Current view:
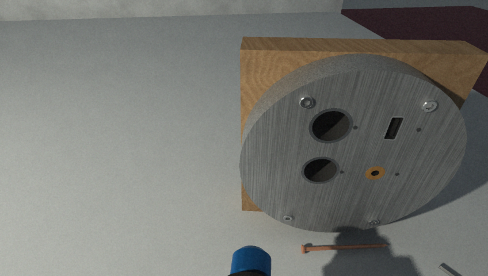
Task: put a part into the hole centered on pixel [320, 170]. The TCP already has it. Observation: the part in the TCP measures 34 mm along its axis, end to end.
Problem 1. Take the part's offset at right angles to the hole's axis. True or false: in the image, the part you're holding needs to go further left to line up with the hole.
False

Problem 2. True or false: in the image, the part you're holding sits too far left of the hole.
True

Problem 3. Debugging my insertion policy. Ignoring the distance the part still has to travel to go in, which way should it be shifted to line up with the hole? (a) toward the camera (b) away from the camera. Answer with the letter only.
a

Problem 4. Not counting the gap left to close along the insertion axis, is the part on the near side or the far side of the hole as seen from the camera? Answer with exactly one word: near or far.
far

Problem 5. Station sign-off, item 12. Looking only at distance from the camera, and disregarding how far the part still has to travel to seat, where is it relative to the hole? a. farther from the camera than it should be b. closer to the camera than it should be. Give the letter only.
a
